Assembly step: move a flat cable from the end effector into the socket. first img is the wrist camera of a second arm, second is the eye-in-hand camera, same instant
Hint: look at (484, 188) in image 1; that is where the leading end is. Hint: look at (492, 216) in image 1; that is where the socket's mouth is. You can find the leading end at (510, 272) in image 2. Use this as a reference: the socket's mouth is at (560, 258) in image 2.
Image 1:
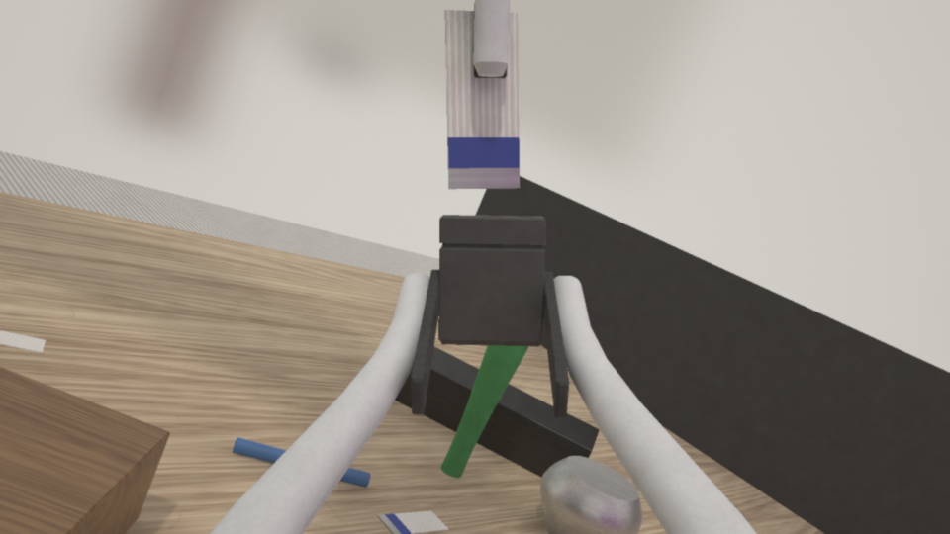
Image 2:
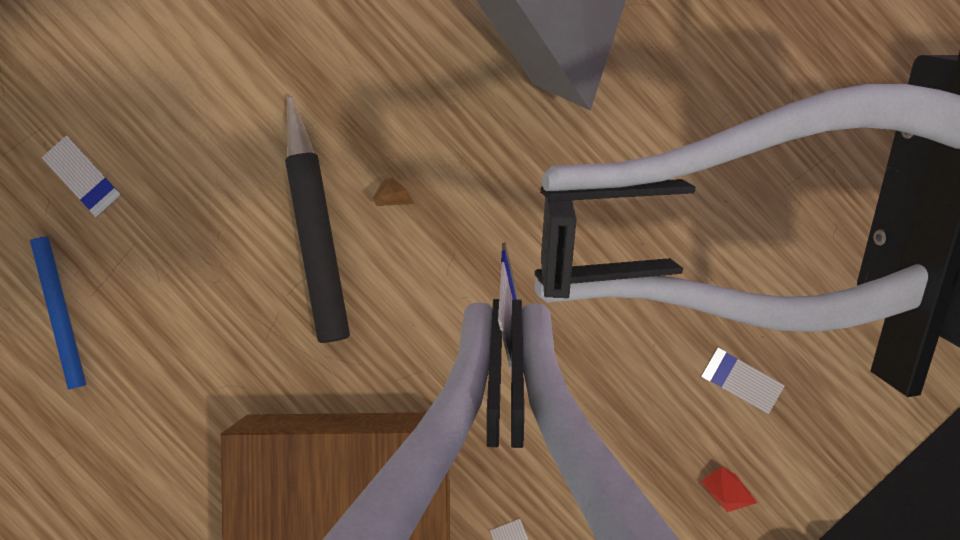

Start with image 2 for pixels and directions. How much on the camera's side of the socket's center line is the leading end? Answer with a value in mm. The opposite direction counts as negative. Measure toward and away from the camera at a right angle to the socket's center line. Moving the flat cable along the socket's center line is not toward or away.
0
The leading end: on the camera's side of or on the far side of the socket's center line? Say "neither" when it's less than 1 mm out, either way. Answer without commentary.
neither
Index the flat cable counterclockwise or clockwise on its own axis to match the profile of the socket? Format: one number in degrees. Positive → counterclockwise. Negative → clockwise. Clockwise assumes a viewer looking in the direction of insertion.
-15
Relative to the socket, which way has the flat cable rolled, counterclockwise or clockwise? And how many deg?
15° counterclockwise
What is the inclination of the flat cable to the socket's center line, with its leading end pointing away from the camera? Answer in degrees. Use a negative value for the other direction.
-2
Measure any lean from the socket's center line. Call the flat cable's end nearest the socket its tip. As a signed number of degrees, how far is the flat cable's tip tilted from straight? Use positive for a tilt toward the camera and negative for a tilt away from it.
+2°
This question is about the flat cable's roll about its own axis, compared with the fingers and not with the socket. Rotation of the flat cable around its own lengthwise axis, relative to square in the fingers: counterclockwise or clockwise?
Counterclockwise
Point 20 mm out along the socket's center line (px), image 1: (494, 105)
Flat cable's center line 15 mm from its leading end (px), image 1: (483, 111)
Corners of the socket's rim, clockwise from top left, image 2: (559, 226), (566, 226), (560, 290), (554, 289)
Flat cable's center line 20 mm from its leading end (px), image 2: (509, 317)
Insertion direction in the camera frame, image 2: [0.04, -0.40, 0.92]
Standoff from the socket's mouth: 5 mm
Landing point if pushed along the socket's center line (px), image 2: (510, 264)
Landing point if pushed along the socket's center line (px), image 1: (484, 213)
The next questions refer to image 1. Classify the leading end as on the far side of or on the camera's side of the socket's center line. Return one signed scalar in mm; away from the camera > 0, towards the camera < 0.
11
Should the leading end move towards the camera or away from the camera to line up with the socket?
Towards
